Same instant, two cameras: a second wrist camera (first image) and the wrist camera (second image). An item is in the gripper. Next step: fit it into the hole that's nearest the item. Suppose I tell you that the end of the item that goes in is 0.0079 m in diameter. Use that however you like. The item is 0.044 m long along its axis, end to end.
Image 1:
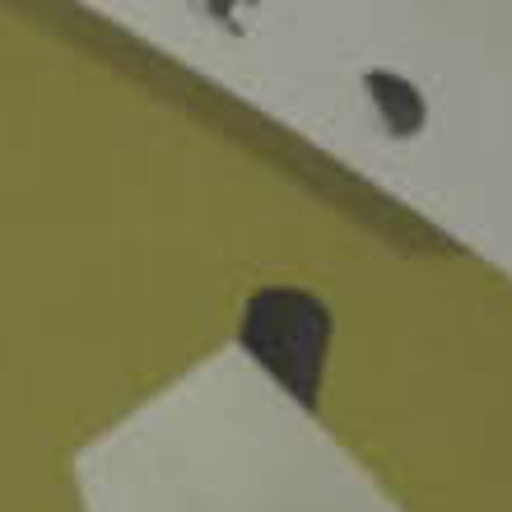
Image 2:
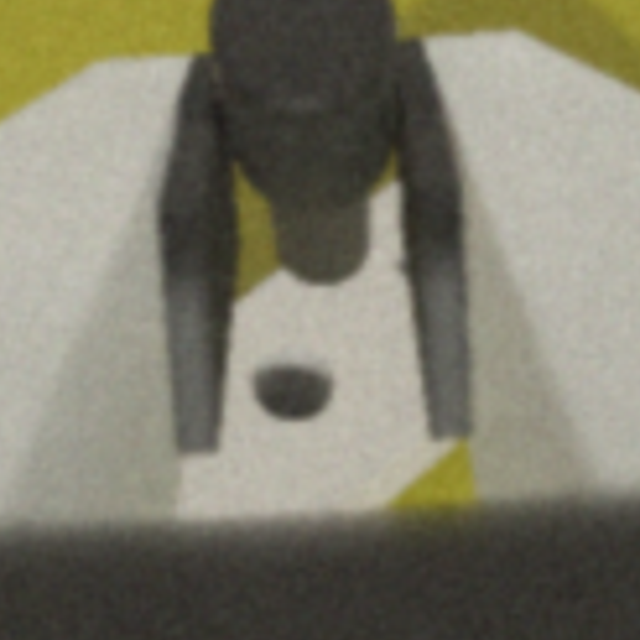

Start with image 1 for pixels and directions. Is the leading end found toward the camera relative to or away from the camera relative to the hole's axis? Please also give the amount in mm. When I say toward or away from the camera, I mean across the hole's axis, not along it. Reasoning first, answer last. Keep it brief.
Image 1: leading end at (289, 313), hole at (388, 105)
Image 2: leading end at (323, 243), hole at (292, 384)
Let g be the gap along the axis, d the offset away from image 1's camera, and s the offset to the right in image 1
s ≈ 1.4 mm
In image 1 it looks 20.0 mm out along the axis: 0.64 g + 0.77 d - 0.01 s = 20.0
In image 2 it looks -0.2 mm across the axis (right is positive): -0.83 d - 0.55 s = -0.2
Solving: g = 32.1 mm, d = -0.7 mm
=> Toward, 0.7 mm
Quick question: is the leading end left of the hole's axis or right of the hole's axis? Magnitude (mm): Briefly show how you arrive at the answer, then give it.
Leading end at (289, 313), hole at (388, 105)
Gap along the axis ≈ 32.2 mm
Pushed straight in, it lands at (403, 108)
Its miss has a component of 14.6 px right
Scale that way ≈ 10.06 px/mm
Offset = 14.6 / 10.06 = 1.5 mm
=> Right, 1.5 mm
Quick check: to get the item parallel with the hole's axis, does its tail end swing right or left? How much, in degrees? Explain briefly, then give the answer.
Leading end at (289, 313)
10 mm back along its center line: (270, 399)
If it were straight, that would be at (245, 389)
The difference has a component of 26.4 px right
At about 11.98 px/mm, that's 26.4 / 11.98 = 2.2 mm
Its tail end leans asin(2.2 / 10) = 13° that way, so its leading end points left
=> Left, 13 degrees
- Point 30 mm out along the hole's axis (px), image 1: (282, 293)
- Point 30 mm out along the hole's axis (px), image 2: (326, 239)
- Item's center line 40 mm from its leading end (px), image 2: (304, 48)
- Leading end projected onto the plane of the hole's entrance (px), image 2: (287, 398)
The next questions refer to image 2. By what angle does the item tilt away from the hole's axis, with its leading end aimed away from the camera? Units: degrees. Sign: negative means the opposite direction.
12
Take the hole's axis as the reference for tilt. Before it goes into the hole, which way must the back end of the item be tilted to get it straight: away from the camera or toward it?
The back end must be tilted 12° away from the camera.
